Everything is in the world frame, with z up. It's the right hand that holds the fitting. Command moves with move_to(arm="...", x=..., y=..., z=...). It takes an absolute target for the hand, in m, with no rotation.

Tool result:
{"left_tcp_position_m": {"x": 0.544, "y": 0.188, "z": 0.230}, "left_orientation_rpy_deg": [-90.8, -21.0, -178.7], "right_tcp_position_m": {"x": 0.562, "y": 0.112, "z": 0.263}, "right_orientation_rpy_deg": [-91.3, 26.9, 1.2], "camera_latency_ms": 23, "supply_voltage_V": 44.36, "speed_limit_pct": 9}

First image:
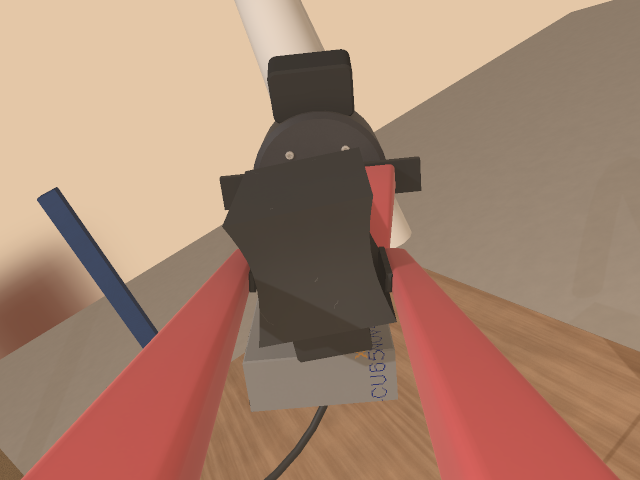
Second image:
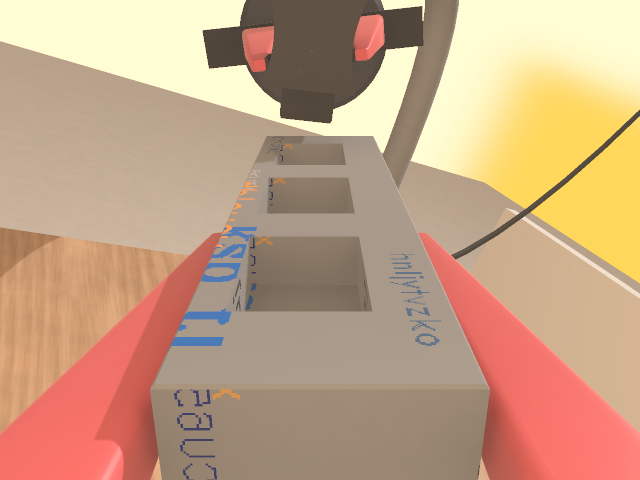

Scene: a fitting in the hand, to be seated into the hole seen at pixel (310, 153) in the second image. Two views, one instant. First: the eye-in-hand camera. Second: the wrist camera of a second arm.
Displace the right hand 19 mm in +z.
move_to(arm="right", x=0.562, y=0.112, z=0.282)
